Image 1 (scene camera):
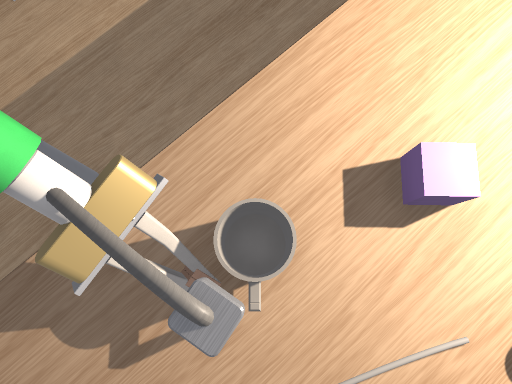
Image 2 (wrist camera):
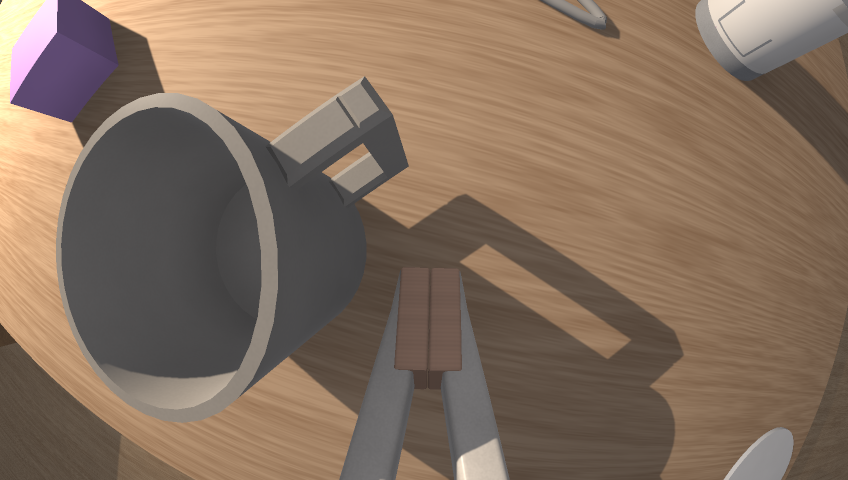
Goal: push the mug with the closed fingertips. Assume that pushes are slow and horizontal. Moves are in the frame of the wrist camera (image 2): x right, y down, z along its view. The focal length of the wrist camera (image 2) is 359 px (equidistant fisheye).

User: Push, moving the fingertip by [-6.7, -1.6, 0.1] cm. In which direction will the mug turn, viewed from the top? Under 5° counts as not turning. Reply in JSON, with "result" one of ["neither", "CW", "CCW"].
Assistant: {"result": "neither"}

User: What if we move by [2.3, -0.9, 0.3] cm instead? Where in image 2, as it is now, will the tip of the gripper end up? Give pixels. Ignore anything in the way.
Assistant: [490, 261]
